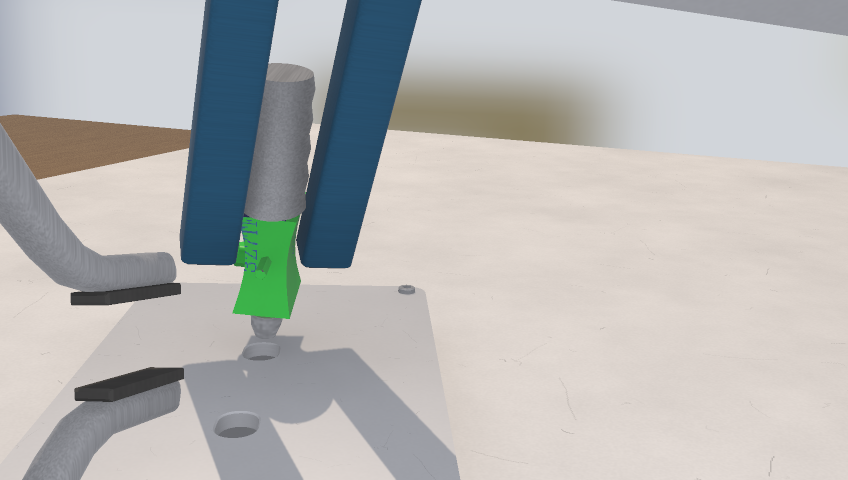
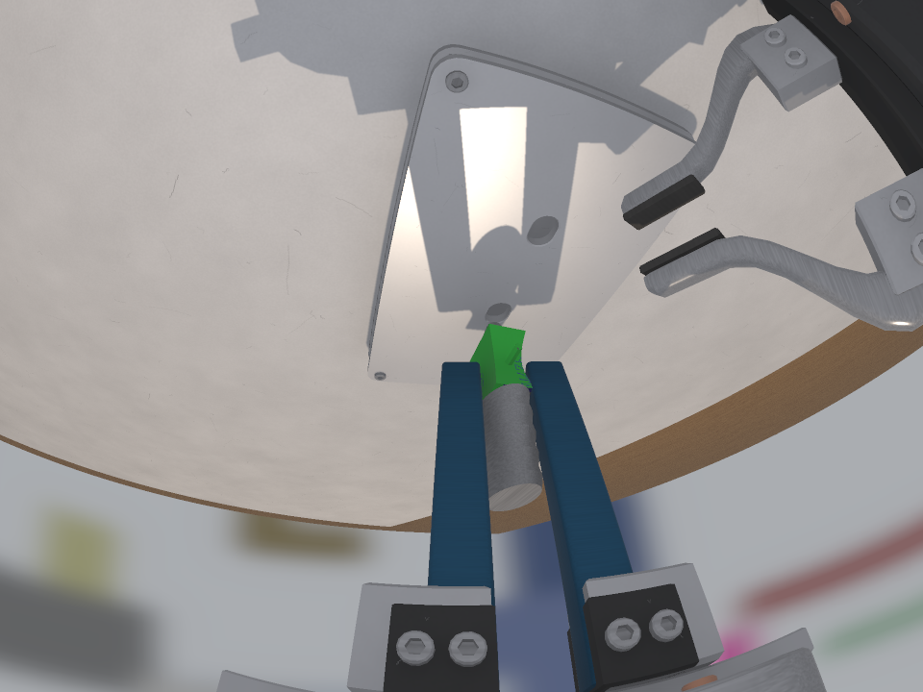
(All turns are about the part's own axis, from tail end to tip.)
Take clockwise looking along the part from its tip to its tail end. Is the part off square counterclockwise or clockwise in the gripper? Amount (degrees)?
counterclockwise, 17°
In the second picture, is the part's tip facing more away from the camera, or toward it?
away
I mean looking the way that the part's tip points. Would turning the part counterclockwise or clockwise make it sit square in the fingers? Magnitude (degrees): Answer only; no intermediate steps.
counterclockwise, 17°
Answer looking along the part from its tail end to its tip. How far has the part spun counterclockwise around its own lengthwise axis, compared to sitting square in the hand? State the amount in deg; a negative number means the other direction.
-17
